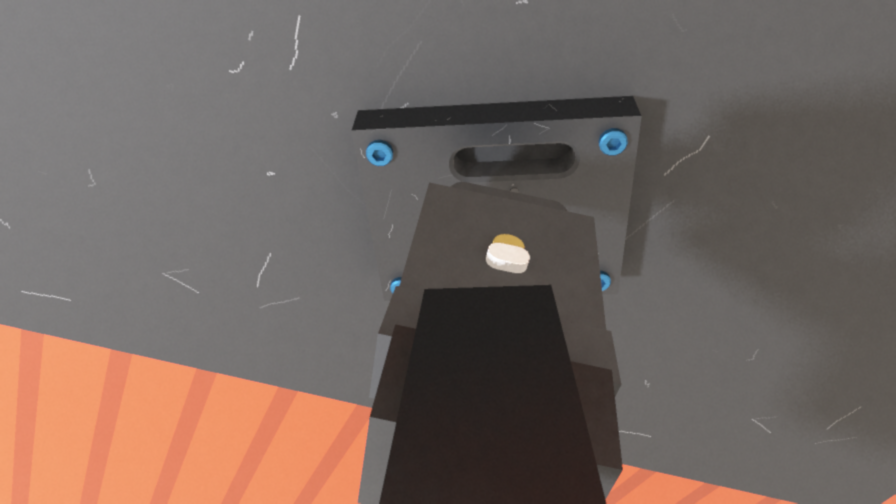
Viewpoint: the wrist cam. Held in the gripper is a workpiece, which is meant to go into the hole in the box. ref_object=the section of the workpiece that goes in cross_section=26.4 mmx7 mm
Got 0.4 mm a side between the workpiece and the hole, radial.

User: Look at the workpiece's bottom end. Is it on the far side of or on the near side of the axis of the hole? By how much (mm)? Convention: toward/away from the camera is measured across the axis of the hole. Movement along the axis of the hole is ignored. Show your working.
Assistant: Tip at (506, 204), hole at (513, 162)
Gap along the axis ≈ 11.9 mm
Pushed straight in, it lands at (504, 173)
Its miss has a component of 10.5 px to the far side
Scale that way ≈ 3.81 px/mm
Offset = 10.5 / 3.81 = 2.8 mm
Final answer: Far side, 2.8 mm

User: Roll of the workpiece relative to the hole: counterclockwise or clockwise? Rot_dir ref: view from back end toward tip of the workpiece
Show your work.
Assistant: Across its tip, its midline runs from (449, 192) to (564, 216)
Matched to the hole, that would run from (448, 204) to (566, 204)
So it's rolled about 14° clockwise
Final answer: Clockwise

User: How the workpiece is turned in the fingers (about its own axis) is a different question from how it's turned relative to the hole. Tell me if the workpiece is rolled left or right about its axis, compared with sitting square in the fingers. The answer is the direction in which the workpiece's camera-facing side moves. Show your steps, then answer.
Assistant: Across its tip, its midline runs from (449, 192) to (564, 216)
Square in the fingers, that would run from (448, 203) to (566, 205)
So it's rolled about 13° right
Final answer: Right

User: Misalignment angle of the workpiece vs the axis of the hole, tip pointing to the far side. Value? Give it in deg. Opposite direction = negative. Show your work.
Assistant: If it were straight, the workpiece would be seen about 35° from end-on
It's seen about 33° from end-on
Its back end leans 35 - 33 = 2° to the near side, so its tip points to the far side
Final answer: 2

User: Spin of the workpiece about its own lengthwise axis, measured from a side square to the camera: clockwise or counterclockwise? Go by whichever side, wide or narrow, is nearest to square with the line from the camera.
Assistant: Clockwise

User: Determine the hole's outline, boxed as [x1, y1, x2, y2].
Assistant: [453, 145, 575, 179]

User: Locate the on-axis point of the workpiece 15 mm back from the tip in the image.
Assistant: (502, 246)

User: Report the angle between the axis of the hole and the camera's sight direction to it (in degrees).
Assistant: 32 degrees

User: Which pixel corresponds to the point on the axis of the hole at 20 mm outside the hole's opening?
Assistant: (518, 215)

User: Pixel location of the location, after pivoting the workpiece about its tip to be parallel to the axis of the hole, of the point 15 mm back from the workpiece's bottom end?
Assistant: (509, 249)
